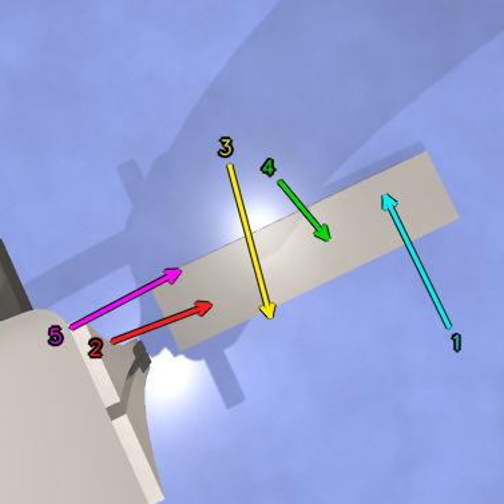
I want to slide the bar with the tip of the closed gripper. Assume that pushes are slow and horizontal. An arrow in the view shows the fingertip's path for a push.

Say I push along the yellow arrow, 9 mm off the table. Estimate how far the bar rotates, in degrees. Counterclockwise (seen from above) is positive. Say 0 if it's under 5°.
36
